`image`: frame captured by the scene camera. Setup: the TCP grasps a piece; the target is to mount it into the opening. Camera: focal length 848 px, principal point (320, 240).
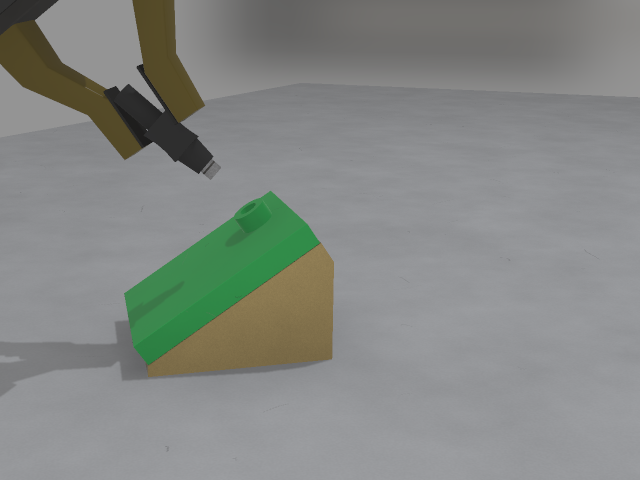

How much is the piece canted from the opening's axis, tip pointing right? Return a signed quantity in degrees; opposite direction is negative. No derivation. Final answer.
15
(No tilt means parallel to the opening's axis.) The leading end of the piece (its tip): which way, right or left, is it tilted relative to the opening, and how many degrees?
Right, 15°
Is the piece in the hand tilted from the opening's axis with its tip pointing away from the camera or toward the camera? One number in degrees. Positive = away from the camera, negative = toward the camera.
-12
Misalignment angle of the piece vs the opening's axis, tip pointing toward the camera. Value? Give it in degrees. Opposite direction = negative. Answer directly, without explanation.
12
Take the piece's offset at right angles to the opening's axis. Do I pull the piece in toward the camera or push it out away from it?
Push it out away from the camera, 6 mm.
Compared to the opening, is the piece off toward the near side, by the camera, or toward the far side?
Toward the near side, 6 mm.
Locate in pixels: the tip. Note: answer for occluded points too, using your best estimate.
(216, 173)
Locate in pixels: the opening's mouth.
(248, 208)
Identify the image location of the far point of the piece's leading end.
(216, 173)
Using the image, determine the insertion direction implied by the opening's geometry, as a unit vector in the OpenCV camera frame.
[0.52, 0.78, 0.36]
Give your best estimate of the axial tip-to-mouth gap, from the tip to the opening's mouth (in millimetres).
21
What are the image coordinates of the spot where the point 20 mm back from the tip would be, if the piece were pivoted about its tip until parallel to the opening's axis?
(186, 131)
